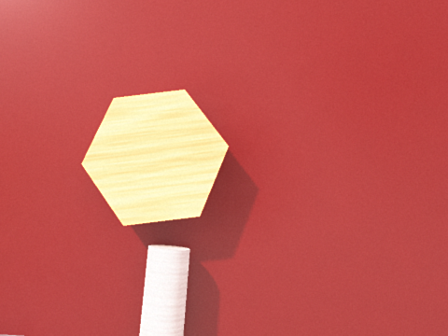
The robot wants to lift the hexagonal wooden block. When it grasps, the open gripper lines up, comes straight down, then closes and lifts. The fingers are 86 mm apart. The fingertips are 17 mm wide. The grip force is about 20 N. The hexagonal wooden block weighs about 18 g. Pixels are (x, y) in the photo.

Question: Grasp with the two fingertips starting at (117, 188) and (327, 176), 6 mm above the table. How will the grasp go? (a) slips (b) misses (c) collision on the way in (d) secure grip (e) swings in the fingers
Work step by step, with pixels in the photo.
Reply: Way in: a finger hits the hexagonal wooden block at (113, 210).
Answer: c
